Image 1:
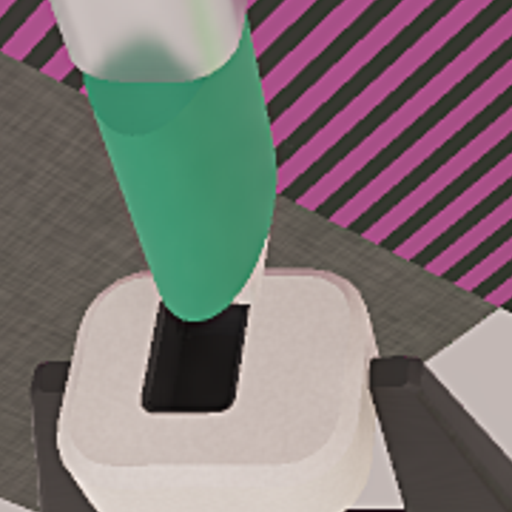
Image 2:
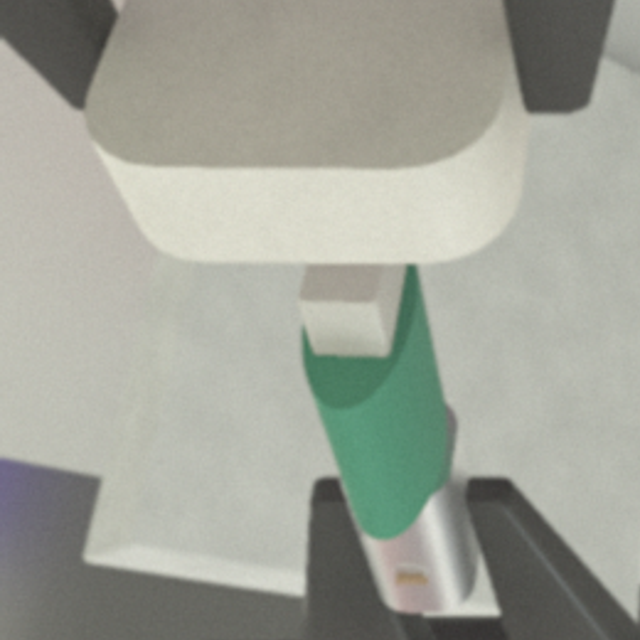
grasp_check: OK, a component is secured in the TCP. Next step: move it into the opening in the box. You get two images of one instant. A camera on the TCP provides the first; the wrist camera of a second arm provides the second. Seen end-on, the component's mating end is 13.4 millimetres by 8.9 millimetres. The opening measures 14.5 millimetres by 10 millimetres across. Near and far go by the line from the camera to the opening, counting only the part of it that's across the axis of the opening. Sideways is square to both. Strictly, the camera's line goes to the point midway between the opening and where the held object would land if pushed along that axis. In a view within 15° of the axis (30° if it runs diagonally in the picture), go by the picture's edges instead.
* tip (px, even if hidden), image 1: (227, 252)
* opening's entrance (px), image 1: (196, 351)
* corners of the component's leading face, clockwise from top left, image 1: (199, 202), (272, 203), (257, 303), (180, 302)
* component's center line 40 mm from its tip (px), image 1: (171, 49)
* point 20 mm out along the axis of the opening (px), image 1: (161, 275)
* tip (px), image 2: (346, 255)
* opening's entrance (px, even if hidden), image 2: (375, 140)
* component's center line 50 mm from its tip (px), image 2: (401, 457)
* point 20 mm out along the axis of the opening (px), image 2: (409, 253)
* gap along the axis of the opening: 22.5 mm
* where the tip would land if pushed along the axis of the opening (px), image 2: (299, 127)
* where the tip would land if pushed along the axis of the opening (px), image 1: (261, 339)
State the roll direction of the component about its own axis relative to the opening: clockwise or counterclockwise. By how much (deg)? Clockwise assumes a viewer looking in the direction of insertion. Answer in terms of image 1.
0°
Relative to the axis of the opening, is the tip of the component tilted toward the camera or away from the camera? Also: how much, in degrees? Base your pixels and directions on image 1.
away, 2°
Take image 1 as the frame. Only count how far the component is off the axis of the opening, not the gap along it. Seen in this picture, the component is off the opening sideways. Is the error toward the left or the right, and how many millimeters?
Toward the right, 7.6 mm
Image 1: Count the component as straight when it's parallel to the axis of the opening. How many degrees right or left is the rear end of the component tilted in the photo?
3° right.
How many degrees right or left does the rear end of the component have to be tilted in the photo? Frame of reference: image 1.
3° left.
